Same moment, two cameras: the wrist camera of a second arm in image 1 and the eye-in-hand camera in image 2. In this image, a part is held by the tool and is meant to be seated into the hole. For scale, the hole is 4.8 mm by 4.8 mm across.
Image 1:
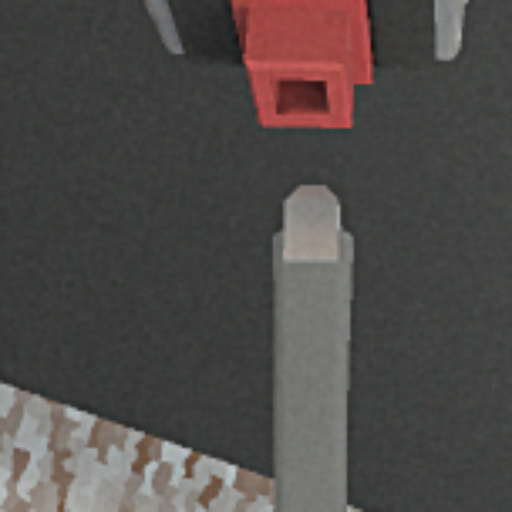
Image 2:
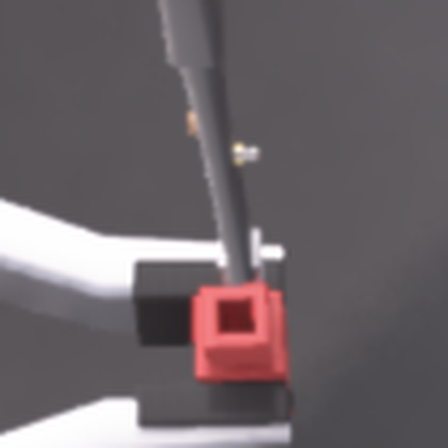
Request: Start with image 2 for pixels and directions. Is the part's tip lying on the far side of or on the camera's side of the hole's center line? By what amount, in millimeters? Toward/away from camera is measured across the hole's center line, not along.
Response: Far side, 1 mm

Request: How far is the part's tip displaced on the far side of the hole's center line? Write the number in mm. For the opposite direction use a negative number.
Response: +1

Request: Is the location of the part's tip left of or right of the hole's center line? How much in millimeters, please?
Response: Right, 2 mm

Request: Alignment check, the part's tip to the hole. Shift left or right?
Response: Left

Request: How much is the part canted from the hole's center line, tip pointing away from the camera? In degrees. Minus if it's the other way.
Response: -2

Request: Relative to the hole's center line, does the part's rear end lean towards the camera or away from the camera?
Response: Away

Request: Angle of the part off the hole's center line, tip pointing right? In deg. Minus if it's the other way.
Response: 0
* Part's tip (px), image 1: (314, 191)
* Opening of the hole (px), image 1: (300, 99)
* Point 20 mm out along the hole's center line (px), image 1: (287, 299)
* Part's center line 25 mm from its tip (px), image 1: (310, 456)
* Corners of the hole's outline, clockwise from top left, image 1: (268, 80), (324, 81), (329, 117), (276, 116)
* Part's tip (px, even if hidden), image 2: (245, 278)
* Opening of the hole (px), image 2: (235, 315)
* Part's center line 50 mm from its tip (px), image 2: (197, 36)
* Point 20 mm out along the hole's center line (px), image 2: (220, 249)
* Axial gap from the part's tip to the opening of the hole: 8 mm
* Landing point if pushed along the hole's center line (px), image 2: (250, 304)
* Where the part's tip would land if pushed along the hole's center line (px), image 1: (318, 113)

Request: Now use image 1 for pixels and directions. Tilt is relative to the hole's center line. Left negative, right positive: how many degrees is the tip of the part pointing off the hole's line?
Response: -2°

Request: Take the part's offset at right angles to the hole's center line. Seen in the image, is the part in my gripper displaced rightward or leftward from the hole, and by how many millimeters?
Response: Rightward, 2 mm
